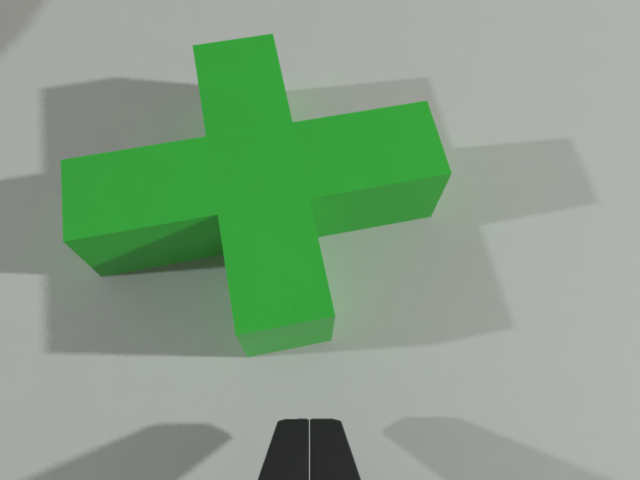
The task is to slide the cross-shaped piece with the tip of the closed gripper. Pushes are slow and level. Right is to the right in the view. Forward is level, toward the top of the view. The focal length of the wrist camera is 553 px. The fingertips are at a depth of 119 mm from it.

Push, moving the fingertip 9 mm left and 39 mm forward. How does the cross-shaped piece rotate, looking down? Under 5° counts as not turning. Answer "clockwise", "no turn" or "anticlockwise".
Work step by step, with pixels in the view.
The push goes from [309, 424] to [275, 255].
In the view, it goes mostly up.
The center of mass is at [260, 190].
The push's line passes through the center of mass.
Pushing up, through the center of mass, slides it with almost no turn.
Answer: no turn

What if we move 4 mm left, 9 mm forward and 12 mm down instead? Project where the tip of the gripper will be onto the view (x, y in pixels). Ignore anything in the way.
[294, 391]

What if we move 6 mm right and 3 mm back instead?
[337, 441]
